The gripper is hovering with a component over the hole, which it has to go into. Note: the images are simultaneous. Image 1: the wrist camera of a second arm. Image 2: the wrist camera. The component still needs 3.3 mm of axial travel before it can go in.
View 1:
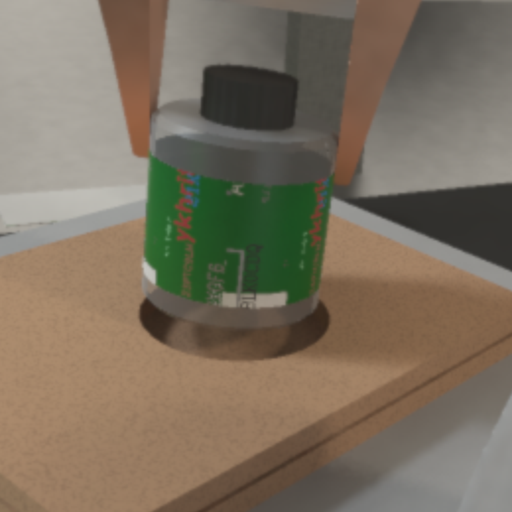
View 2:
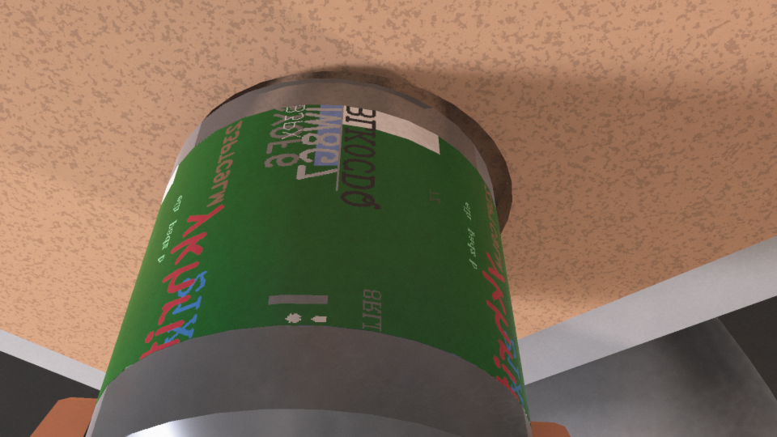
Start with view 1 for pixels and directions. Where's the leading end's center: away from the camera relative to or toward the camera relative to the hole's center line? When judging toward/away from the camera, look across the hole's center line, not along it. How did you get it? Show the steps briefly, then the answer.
View 1: leading end at [230, 297], hole at [235, 313]
View 2: leading end at [334, 204], hole at [347, 203]
Let g be the gap along the axis, d the offset away from view 1's camera, and s the offset to the right in view 1
s ≈ -1.6 mm
In view 1 it looks 4.5 mm out along the axis: 0.88 g + 0.47 d = 4.5
In view 2 it looks 0.3 mm out along the axis: 0.75 g - 0.66 d - 0.08 s = 0.3
Solving: g = 3.3 mm, d = 3.5 mm
So: Away
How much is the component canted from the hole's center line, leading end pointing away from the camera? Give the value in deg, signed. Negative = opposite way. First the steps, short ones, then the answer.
If it were straight, the component would be seen about 63° from end-on
It's seen about 67° from end-on
Its back end leans 67 - 63 = 4° away from the camera, so its leading end points toward the camera
So: -4
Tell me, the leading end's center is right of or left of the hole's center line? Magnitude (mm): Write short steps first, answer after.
Leading end at [230, 297], hole at [235, 313]
Gap along the axis ≈ 3.3 mm
Pushed straight in, it lands at [230, 307]
Its miss has a component of 5.7 px left
Scale that way ≈ 3.47 px/mm
Offset = 5.7 / 3.47 = 1.6 mm
So: 1.6 mm left
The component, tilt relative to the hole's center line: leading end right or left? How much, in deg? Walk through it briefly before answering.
Leading end at [230, 297]
50 mm back along its center line: [246, 129]
If it were straight, that would be at [237, 132]
The difference has a component of 8.8 px right
At about 3.74 px/mm, that's 8.8 / 3.74 = 2.4 mm
Its back end leans asin(2.4 / 50) = 3° that way, so its leading end points left
So: 3° left
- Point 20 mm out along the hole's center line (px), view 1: [238, 250]
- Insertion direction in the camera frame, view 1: [-0.11, 0.88, 0.46]
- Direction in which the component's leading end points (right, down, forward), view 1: [-0.15, 0.91, 0.38]
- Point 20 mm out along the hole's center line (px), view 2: [336, 302]
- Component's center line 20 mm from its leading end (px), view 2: [327, 302]
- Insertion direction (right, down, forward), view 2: [0.04, -0.76, 0.65]
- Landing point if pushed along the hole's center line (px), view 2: [336, 189]
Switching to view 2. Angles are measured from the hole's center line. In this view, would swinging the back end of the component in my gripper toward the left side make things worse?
No
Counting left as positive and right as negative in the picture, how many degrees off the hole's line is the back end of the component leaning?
-2°
